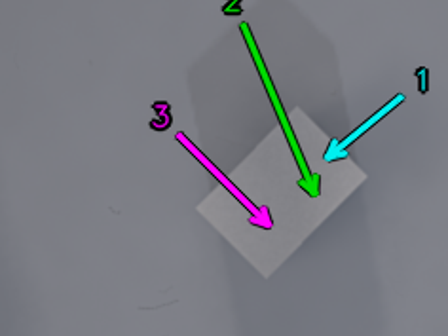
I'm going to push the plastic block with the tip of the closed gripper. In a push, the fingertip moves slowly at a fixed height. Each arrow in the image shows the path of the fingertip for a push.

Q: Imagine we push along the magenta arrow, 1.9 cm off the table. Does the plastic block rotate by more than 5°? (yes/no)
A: yes
